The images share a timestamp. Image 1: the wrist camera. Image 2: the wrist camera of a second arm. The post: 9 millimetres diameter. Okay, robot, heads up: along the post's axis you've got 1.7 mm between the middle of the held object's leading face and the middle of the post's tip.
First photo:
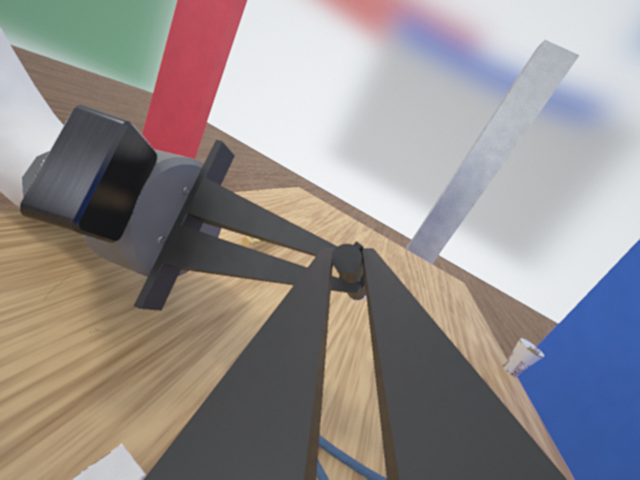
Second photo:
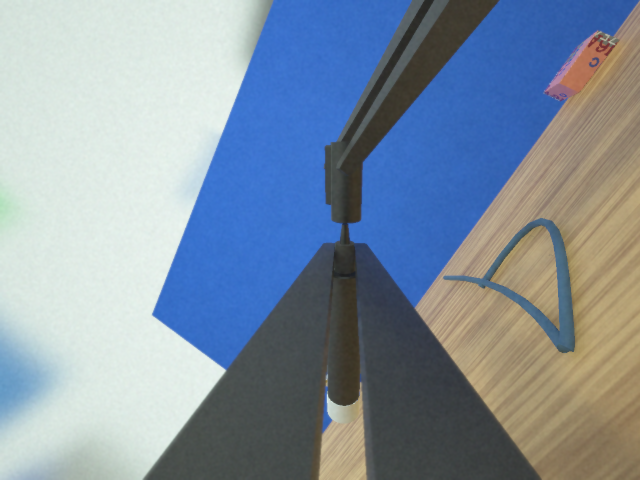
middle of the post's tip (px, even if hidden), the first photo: (351, 270)
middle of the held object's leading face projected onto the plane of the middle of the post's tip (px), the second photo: (346, 224)
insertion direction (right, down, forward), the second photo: [0.01, 0.95, 0.32]
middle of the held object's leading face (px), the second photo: (346, 220)
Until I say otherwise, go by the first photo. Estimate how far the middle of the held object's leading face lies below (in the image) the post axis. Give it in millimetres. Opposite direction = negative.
+0.4
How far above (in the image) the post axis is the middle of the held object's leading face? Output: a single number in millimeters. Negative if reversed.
-0.4
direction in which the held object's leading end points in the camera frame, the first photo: [0.13, 0.27, 0.95]
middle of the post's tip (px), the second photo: (345, 224)
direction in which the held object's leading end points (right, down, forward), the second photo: [0.01, 0.95, 0.32]
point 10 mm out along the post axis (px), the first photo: (349, 267)
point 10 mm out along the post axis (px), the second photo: (345, 199)
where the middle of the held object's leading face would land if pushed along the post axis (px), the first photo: (351, 271)
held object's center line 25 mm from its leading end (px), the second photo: (346, 155)
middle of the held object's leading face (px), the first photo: (350, 271)
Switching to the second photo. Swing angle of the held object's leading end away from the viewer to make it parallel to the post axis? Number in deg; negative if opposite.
0
